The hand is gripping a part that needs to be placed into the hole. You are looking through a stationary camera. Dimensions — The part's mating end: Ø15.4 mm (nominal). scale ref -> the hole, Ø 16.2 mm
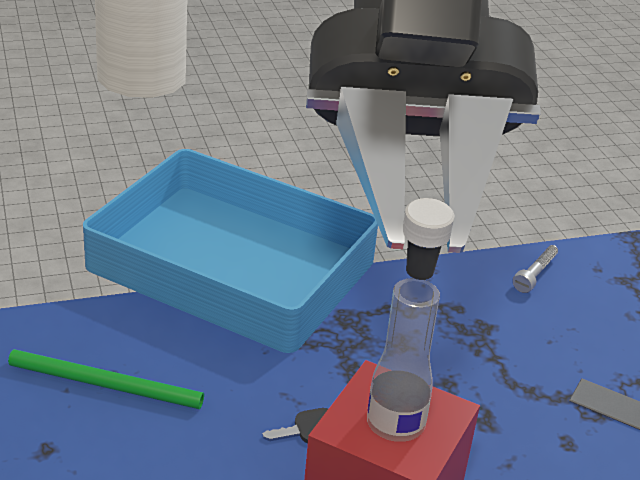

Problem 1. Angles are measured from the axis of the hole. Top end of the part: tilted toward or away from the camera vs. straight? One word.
toward
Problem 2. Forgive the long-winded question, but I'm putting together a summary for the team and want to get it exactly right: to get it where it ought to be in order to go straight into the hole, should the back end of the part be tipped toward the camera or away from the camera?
Away
